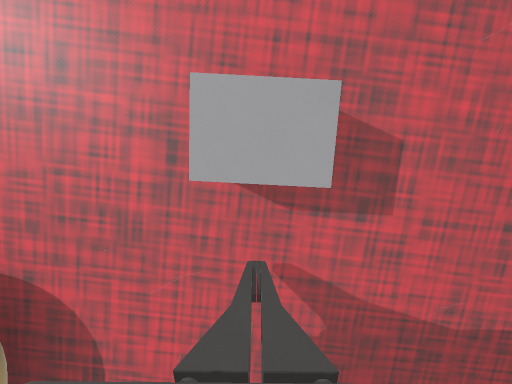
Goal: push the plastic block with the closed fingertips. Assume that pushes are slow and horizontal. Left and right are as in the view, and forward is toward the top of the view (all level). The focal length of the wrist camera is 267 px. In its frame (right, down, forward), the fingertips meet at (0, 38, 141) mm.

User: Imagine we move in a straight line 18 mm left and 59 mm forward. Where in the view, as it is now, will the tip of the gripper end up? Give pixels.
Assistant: (218, 151)

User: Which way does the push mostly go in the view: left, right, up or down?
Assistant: up

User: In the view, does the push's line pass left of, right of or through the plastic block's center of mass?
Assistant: Left of it

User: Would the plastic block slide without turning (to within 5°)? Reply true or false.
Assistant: false

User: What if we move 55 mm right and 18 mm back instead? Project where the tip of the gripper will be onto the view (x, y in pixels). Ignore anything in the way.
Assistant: (358, 297)

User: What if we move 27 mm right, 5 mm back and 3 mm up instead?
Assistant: (308, 276)

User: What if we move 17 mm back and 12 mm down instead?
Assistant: (256, 283)
